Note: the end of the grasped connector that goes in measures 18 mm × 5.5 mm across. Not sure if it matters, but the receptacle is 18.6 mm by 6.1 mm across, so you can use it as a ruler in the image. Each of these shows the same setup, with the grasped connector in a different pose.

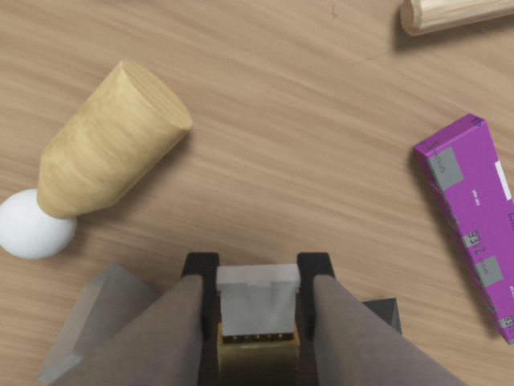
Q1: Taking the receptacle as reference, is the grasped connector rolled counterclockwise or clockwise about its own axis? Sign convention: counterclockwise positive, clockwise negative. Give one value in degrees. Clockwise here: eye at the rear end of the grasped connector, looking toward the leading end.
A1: 0

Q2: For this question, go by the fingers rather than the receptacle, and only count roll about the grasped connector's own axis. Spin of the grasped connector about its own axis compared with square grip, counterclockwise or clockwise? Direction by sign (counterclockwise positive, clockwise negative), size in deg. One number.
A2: 4

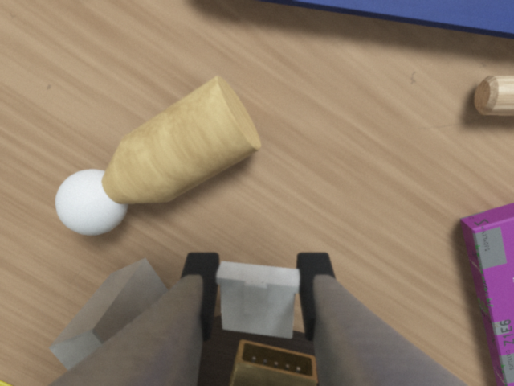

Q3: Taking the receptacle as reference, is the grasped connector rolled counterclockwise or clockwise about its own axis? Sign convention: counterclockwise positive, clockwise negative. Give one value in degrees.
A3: -4

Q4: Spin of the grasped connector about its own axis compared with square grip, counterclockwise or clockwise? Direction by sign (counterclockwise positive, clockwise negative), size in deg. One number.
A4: -9

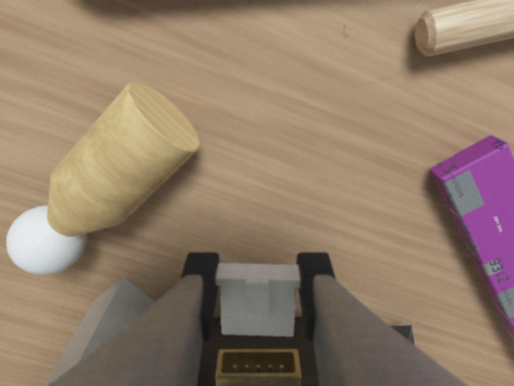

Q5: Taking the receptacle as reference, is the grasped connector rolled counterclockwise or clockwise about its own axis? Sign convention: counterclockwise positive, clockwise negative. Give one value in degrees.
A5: -2

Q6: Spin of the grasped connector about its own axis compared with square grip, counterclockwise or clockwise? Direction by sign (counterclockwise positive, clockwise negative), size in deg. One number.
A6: -2

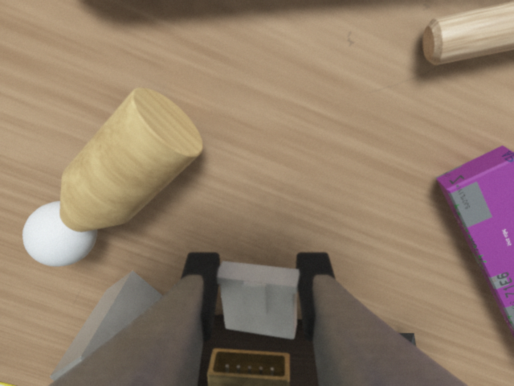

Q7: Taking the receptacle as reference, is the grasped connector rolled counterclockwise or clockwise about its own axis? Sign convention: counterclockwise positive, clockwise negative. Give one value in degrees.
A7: -9

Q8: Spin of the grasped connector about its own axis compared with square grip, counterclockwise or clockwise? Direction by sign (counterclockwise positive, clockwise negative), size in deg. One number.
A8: -13

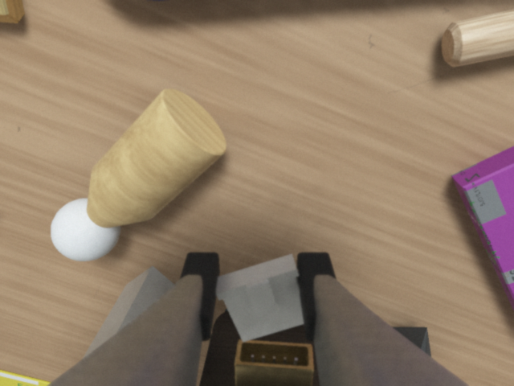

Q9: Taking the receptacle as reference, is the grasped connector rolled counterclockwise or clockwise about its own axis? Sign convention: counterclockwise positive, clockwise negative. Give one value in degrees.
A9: 10

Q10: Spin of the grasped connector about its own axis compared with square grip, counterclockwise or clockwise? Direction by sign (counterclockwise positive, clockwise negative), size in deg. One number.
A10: 5

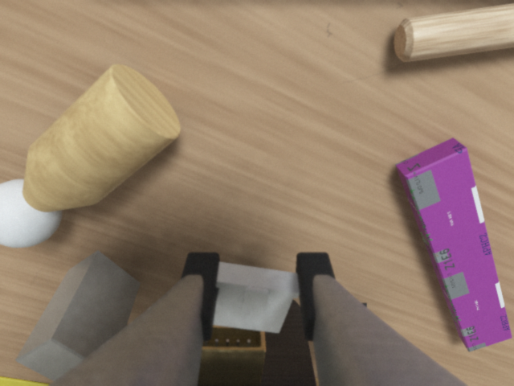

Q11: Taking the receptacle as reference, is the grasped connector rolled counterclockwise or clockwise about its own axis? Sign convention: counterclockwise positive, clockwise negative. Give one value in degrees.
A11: -3

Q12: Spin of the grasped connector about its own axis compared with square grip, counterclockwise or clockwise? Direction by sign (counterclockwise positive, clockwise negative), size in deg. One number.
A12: -1
